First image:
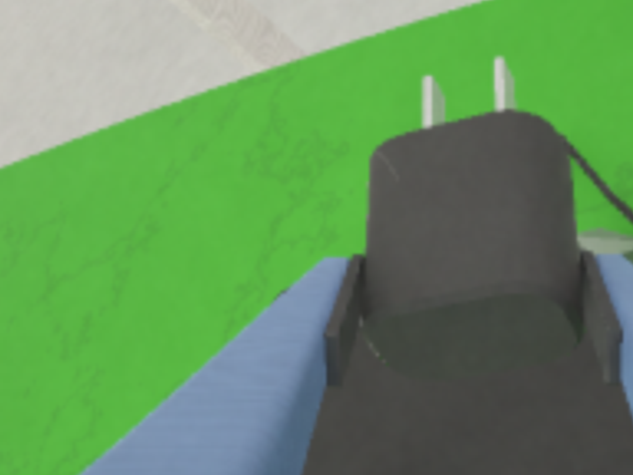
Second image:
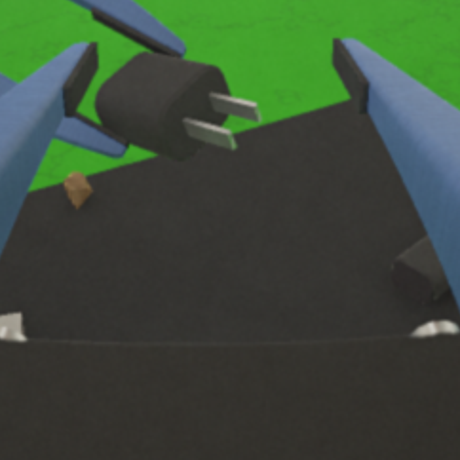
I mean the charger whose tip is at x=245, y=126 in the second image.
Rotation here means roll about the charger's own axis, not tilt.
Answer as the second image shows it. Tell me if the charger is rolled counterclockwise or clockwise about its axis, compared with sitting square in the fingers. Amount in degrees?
Clockwise, 19 degrees

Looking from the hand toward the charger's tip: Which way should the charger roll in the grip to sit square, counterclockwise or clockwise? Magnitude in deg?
Clockwise, 19 degrees

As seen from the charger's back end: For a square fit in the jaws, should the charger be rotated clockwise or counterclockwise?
Clockwise
